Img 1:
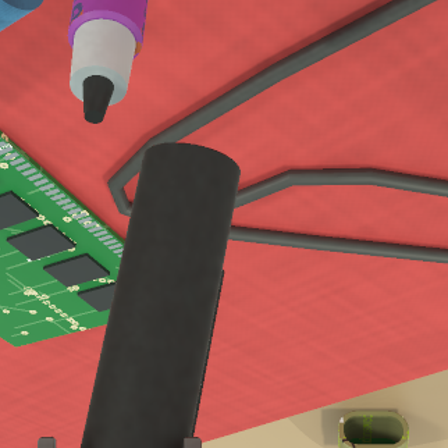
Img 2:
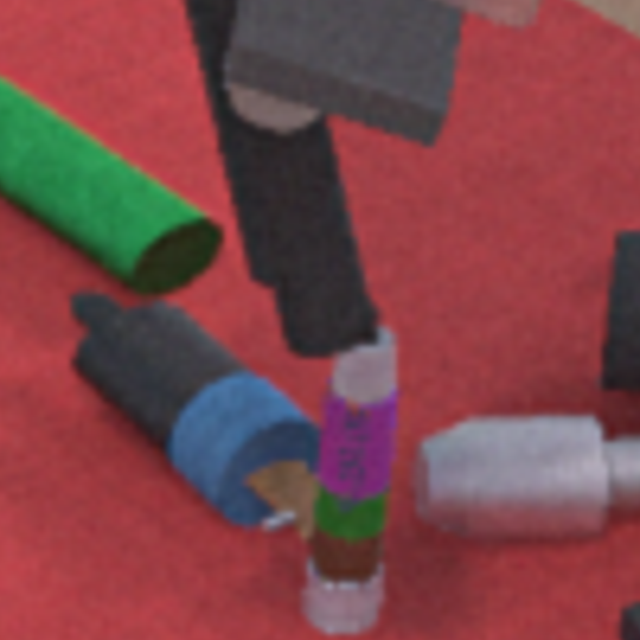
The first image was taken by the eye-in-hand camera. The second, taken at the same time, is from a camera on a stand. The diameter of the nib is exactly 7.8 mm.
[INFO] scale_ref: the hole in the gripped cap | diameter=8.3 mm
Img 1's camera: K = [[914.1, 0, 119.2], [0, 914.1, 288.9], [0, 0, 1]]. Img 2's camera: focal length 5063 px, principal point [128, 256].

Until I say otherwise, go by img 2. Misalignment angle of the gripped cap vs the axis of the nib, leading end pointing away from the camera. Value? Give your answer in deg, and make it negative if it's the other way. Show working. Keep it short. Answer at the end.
If it were straight, the gripped cap would be seen about 57° from end-on
It's seen about 65° from end-on
Its back end leans 65 - 57 = 8° farther from the camera, so its leading end points closer to the camera
=> -8

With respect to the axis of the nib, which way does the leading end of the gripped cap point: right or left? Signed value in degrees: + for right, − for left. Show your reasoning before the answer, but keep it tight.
Leading end at [331, 337]
20 mm back along its center line: [297, 194]
If it were straight, that would be at [343, 203]
The difference has a component of 46.3 px left
At about 8.1 px/mm, that's 46.3 / 8.1 = 5.7 mm
Its back end leans asin(5.7 / 20) = 17° that way, so its leading end points right
=> 17

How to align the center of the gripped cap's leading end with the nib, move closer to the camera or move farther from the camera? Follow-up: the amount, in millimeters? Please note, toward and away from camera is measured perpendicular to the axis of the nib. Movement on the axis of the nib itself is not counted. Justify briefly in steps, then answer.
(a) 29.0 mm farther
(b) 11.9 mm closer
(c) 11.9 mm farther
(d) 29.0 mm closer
Img 2: leading end at [331, 337], nib at [369, 306]
Img 1: leading end at [192, 162], nib at [93, 117]
Let g be the gap along the axis, d the offset away from img 2's camera, and s the offset to the right in img 2
s ≈ -4.5 mm
In img 2 it looks -4.4 mm out along the axis: 0.84 g + 0.55 d = -4.4
In img 1 it looks 12.5 mm across the axis (right is positive): -0.99 d - 0.17 s = 12.5
Solving: g = 2.5 mm, d = -11.9 mm
=> c
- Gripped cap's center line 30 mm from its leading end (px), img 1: [142, 407]
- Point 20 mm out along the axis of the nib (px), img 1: [72, 258]
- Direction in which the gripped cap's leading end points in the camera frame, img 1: [0.20, -0.95, 0.23]
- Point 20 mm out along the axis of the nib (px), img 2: [382, 173]
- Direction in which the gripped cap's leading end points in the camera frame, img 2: [0.22, 0.89, 0.40]
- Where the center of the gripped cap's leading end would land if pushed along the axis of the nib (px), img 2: [329, 354]
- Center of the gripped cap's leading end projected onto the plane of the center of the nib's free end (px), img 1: [193, 146]
